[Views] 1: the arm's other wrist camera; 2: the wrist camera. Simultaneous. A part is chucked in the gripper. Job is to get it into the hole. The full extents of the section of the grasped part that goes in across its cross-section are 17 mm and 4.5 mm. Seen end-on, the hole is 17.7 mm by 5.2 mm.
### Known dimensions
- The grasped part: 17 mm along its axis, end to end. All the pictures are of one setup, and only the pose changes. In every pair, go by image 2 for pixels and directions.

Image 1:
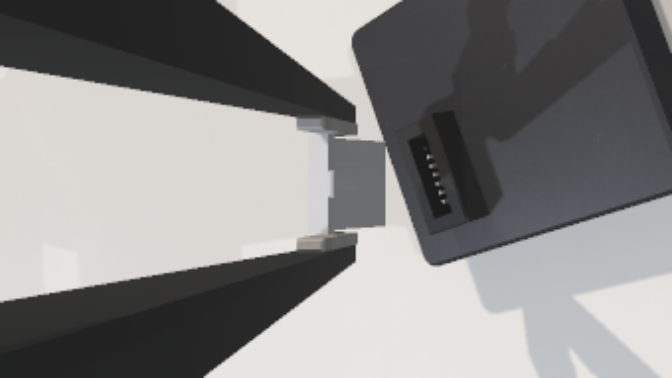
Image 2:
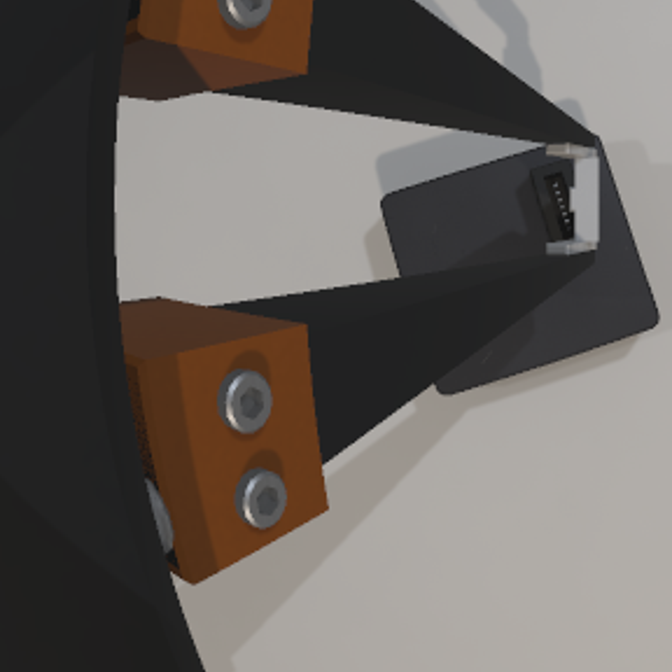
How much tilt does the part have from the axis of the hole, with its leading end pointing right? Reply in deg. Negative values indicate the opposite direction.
3
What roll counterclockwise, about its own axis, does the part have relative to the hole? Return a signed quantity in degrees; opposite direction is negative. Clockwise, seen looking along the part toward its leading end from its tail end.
-17

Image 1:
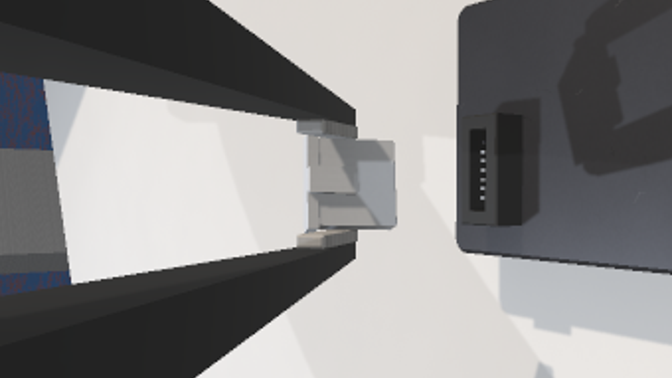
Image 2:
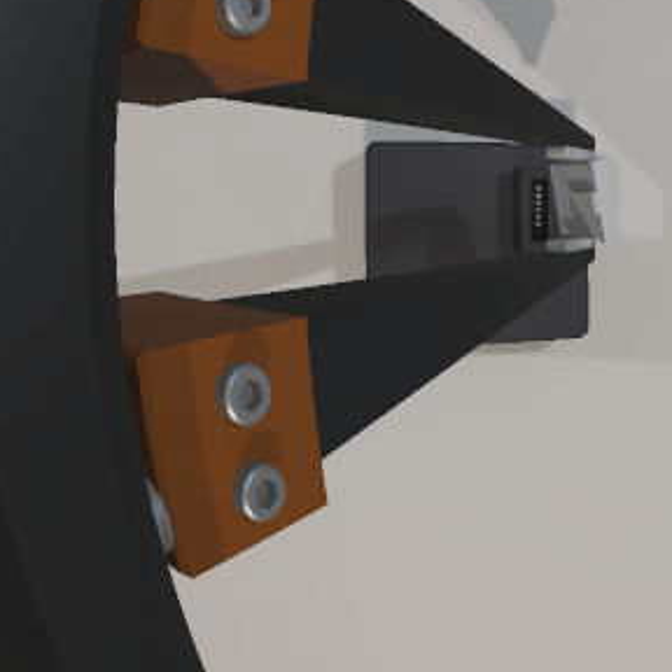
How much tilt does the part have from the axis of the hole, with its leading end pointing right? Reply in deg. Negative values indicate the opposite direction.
-21
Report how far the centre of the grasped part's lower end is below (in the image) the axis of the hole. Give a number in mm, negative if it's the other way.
-3.6
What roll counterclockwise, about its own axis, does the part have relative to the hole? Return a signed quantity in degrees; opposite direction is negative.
13

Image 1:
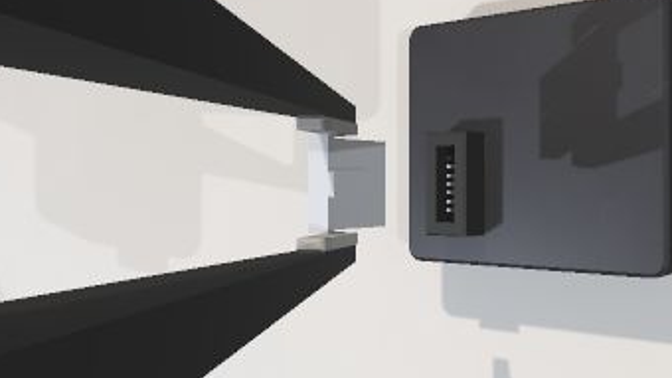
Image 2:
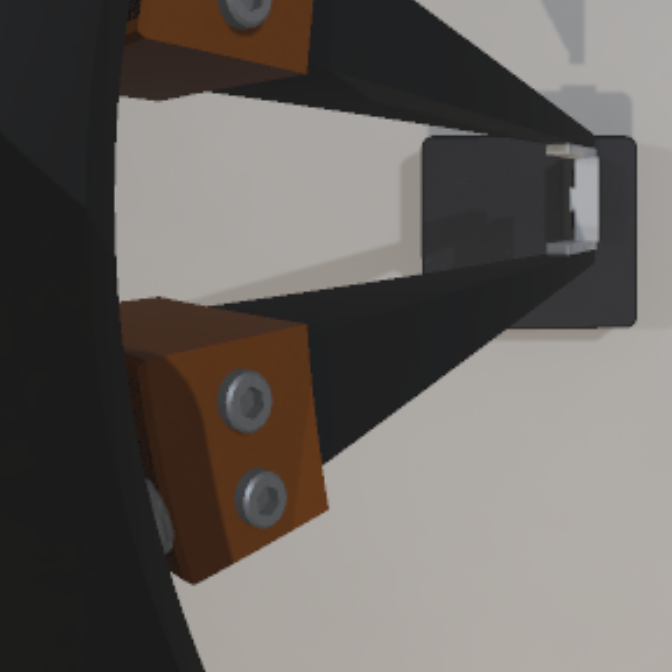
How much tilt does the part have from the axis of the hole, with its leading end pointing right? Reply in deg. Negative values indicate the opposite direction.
0
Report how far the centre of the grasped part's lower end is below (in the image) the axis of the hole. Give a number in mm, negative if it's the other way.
0.0
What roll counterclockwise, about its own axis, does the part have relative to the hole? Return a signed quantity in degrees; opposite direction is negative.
0

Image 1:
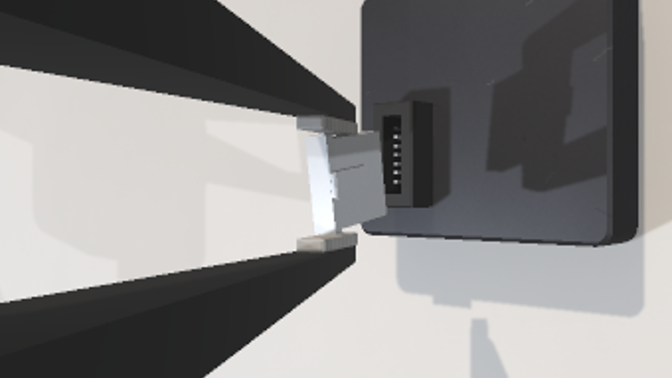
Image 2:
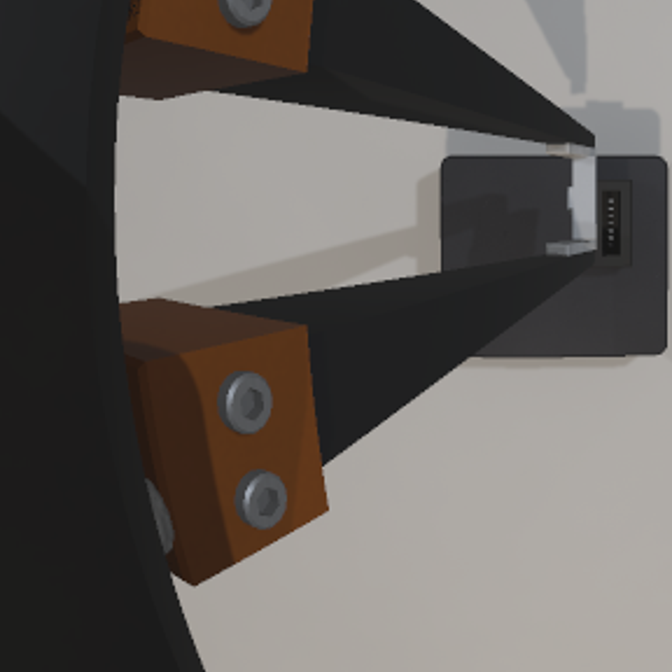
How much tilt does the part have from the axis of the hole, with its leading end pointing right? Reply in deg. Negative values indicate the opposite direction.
4
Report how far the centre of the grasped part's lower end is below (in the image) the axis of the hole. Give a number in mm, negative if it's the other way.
-4.4
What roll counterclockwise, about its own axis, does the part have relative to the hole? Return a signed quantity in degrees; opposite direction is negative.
0

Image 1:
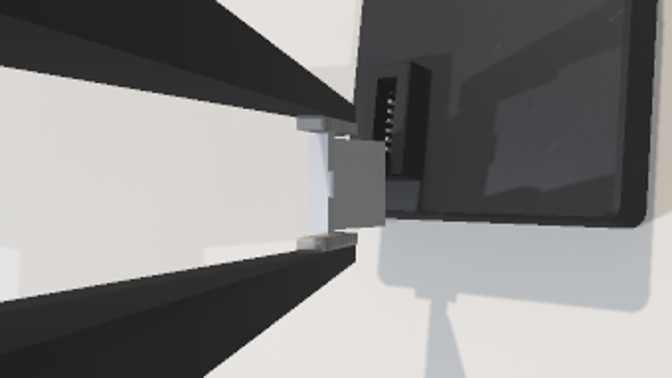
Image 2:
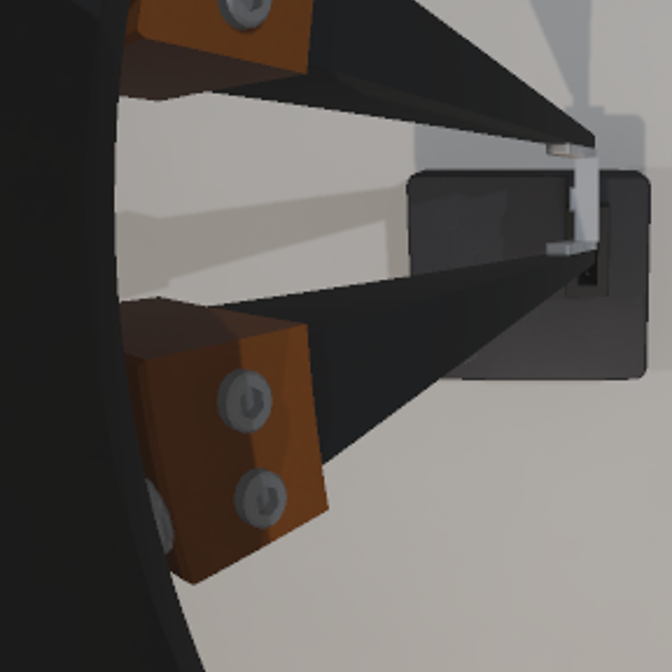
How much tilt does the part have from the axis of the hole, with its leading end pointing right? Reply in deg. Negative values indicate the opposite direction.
0
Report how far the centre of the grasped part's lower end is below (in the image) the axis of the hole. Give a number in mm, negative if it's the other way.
-13.8
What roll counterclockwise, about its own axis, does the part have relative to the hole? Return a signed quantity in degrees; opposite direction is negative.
0
